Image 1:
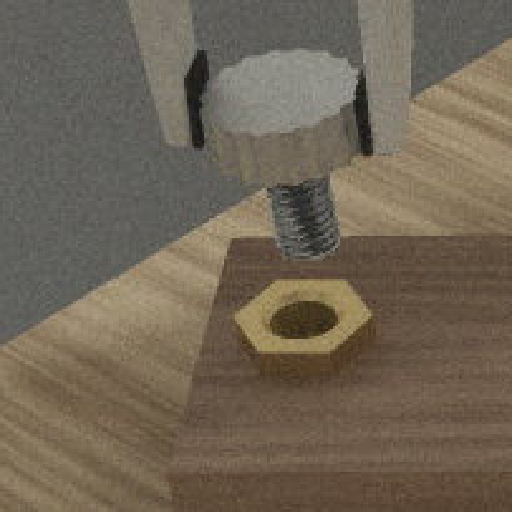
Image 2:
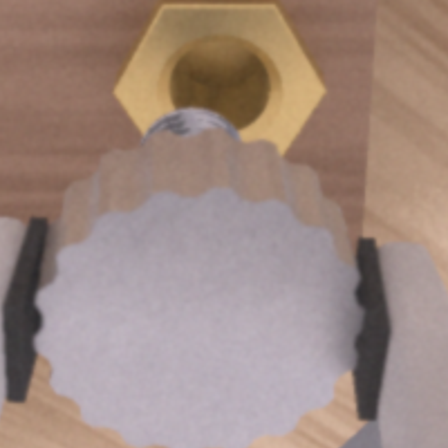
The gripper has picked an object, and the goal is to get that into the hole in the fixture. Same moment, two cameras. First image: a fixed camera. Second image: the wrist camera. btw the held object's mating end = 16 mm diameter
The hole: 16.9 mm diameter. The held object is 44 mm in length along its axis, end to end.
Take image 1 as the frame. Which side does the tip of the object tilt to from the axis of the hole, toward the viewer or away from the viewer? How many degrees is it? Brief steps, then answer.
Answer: If it were straight, the object would be seen about 56° from end-on
It's seen about 57° from end-on
Its tail end leans 57 - 56 = 1° away from the viewer, so its tip points toward the viewer
Answer: Toward, 1 degree
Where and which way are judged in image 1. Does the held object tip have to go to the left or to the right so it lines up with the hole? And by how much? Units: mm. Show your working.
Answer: Tip at [310, 244], hole at [302, 314]
Gap along the axis ≈ 21.1 mm
Pushed straight in, it lands at [319, 314]
Its miss has a component of 16.9 px to the right
Scale that way ≈ 4.06 px/mm
Offset = 16.9 / 4.06 = 4.2 mm
Answer: Left, 4.2 mm
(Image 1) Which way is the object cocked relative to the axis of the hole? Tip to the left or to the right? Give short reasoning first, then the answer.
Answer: Tip at [310, 244]
30 mm back along its center line: [289, 140]
If it were straight, that would be at [295, 140]
The difference has a component of 6.2 px to the left
At about 4.26 px/mm, that's 6.2 / 4.26 = 1.5 mm
Its tail end leans asin(1.5 / 30) = 3° that way, so its tip points to the right
Answer: Right
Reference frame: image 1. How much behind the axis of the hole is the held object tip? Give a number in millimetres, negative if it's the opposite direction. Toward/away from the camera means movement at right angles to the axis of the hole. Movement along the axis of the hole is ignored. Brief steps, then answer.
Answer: Image 1: tip at [310, 244], hole at [302, 314]
Image 2: tip at [191, 153], hole at [220, 93]
Let g be the gap along the axis, d the offset away from image 1's camera, and s the offset to the right in image 1
s ≈ 4.2 mm
In image 1 it looks 16.5 mm out along the axis: 0.81 g + 0.58 d = 16.5
In image 2 it looks 8.8 mm out along the axis: 0.42 g + 0.88 d + 0.2 s = 8.8
Solving: g = 21.1 mm, d = -1.0 mm
Answer: -1.0
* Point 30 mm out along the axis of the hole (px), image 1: [288, 214]
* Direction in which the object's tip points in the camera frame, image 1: [0.09, 0.79, 0.61]
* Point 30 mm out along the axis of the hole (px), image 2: [220, 183]
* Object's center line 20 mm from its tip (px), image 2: [195, 223]
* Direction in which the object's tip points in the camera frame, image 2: [-0.09, -0.52, 0.85]
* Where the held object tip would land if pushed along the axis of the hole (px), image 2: [193, 93]
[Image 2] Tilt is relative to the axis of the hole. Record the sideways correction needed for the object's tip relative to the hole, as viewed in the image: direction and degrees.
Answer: Right, 3°
